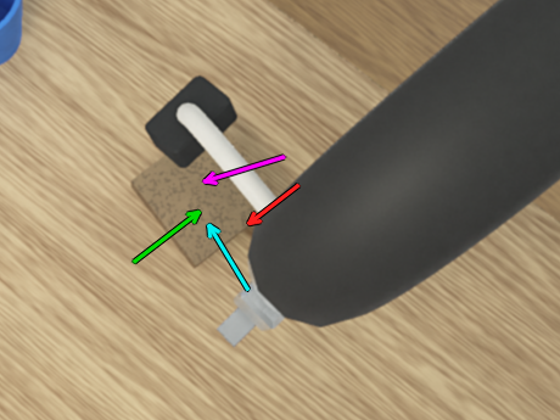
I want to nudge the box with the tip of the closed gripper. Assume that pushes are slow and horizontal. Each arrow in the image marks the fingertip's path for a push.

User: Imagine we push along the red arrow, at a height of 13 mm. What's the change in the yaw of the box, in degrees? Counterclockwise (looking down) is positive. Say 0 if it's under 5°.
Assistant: -25
